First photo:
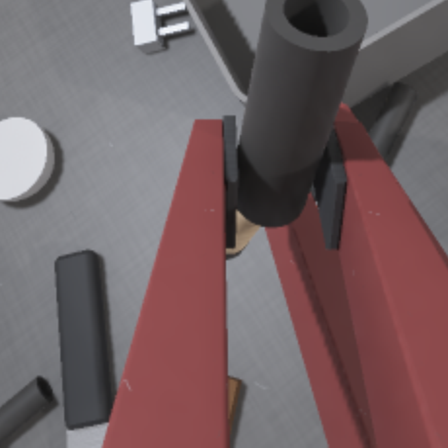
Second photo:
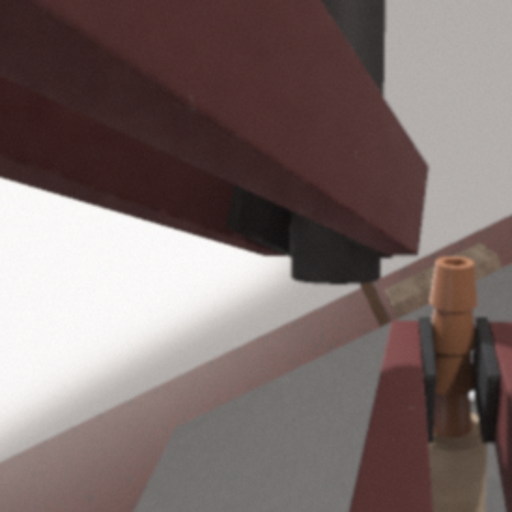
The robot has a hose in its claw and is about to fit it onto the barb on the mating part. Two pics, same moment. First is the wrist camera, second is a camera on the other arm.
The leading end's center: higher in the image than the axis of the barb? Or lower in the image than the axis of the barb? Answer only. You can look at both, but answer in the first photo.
Lower

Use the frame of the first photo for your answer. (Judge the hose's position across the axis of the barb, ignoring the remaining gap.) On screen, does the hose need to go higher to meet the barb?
Yes

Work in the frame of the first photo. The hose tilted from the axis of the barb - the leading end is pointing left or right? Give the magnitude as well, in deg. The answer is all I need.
5° right

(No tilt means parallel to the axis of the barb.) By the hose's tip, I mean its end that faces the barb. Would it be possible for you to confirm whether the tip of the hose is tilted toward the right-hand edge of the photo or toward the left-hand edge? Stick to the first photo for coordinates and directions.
It is tilted toward the right-hand edge.

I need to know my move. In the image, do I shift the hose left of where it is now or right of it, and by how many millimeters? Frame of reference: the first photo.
Right of it, 10.1 mm

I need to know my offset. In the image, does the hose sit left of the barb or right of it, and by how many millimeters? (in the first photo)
Left of it, 10.1 mm

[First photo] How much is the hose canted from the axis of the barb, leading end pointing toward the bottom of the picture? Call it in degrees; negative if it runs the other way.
11
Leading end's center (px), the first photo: (268, 192)
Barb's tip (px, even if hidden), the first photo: (316, 95)
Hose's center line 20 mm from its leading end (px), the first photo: (287, 119)
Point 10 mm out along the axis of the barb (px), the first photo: (334, 68)
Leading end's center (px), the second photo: (335, 278)
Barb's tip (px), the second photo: (455, 262)
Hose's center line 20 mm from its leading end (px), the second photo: (338, 131)
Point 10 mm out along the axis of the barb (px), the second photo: (457, 198)
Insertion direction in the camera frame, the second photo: [-0.01, 0.97, 0.23]
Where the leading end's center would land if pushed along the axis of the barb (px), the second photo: (335, 288)
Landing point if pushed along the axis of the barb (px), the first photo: (266, 195)

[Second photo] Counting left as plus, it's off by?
17.3 mm

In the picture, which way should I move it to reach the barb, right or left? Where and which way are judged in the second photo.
right
